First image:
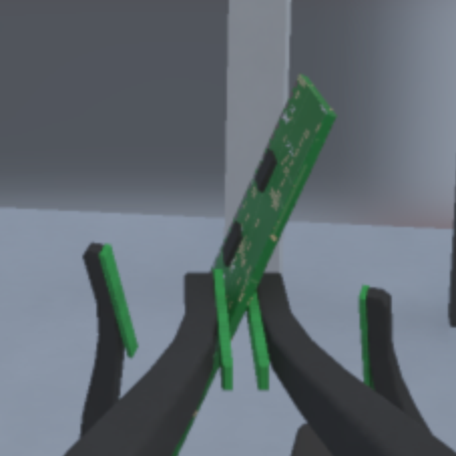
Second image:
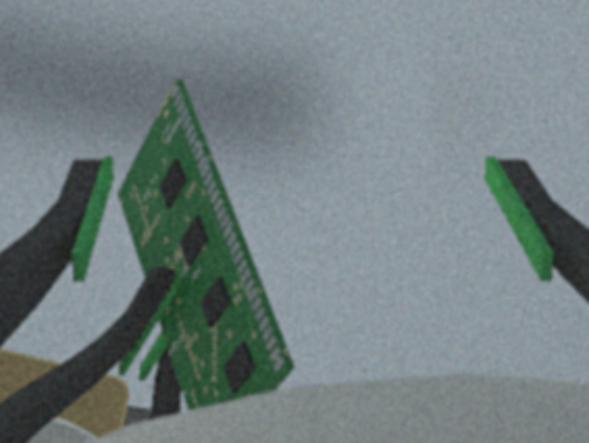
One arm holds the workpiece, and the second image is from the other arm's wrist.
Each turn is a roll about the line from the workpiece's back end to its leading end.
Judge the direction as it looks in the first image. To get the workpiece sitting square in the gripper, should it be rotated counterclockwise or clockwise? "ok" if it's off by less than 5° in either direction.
Counterclockwise
